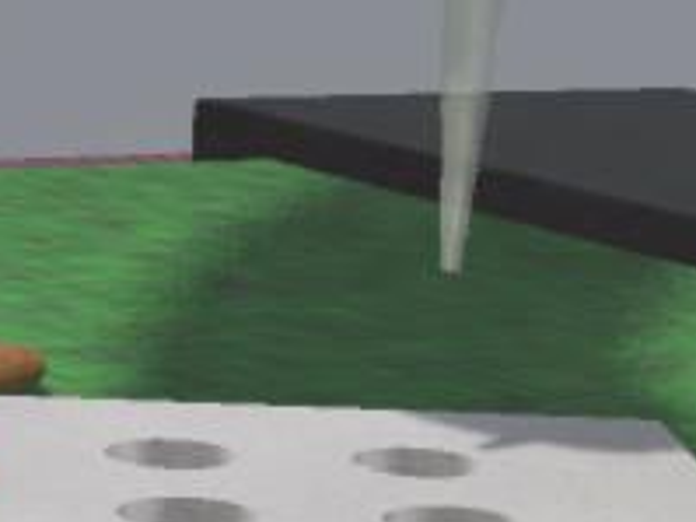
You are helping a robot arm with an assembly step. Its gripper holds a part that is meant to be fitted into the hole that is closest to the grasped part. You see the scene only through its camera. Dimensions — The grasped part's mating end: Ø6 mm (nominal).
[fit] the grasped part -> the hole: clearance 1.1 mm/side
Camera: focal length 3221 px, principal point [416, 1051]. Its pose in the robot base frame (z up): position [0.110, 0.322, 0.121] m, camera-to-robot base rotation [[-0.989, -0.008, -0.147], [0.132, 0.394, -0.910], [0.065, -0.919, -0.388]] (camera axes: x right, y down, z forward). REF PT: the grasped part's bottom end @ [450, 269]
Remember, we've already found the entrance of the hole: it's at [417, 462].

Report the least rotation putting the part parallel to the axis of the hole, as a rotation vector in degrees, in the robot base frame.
[0, 1, 0]
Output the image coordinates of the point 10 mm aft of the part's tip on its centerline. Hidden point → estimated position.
[465, 101]
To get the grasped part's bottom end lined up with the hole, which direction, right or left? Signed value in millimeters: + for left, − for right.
1
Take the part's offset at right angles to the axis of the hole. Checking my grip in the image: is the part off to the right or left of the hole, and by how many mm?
Right, 1 mm
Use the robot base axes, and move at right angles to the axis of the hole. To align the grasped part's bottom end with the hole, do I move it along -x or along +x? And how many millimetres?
1 mm +x
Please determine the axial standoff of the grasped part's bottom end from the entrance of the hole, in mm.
12
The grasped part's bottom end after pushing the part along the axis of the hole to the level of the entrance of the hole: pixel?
[437, 460]
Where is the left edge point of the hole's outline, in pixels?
[351, 457]
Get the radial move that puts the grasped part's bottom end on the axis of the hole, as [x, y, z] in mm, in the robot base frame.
[1.3, 0.8, 0.0]
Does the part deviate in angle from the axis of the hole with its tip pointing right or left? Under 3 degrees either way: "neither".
neither
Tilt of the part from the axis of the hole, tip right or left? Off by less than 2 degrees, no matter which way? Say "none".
none
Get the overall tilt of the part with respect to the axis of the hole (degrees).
1
